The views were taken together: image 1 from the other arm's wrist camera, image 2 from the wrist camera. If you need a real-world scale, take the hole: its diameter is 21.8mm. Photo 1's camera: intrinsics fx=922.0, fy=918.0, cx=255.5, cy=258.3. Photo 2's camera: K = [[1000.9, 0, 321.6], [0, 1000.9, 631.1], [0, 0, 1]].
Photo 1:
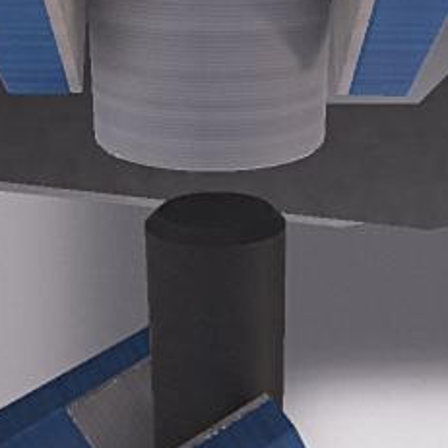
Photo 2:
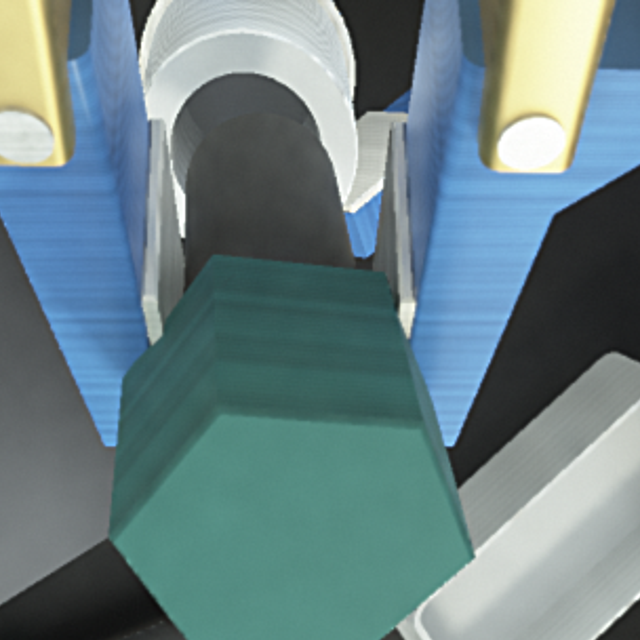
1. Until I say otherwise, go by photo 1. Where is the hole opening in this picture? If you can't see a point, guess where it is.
[210, 136]
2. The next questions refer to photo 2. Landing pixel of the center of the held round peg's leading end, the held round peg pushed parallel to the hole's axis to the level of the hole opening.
[260, 155]
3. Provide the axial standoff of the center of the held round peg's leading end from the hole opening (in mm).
10.2
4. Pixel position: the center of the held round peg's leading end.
[261, 186]
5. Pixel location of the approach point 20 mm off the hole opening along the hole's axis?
[245, 218]
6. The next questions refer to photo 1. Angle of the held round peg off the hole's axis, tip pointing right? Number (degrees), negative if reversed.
-1
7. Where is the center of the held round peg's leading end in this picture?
[215, 208]
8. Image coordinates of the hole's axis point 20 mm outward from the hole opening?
[210, 265]
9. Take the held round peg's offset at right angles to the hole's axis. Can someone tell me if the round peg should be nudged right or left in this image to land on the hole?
It should be nudged left.
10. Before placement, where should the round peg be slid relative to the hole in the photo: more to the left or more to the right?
It should be slid more to the left.
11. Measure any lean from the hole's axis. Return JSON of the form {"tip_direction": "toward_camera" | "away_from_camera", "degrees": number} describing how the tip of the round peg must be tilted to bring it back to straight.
{"tip_direction": "toward_camera", "degrees": 2}
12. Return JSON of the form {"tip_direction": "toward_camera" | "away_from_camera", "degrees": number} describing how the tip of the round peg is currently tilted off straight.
{"tip_direction": "away_from_camera", "degrees": 2}
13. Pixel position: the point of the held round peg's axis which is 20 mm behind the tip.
[217, 333]
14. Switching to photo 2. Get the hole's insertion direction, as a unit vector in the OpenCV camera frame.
[-0.04, -0.73, 0.68]
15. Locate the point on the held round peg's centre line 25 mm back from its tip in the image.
[270, 277]
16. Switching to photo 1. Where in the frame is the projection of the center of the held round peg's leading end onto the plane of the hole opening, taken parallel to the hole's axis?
[215, 140]
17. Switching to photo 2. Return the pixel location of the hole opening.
[246, 154]
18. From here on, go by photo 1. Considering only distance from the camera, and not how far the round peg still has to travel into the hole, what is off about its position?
It is too close to the camera
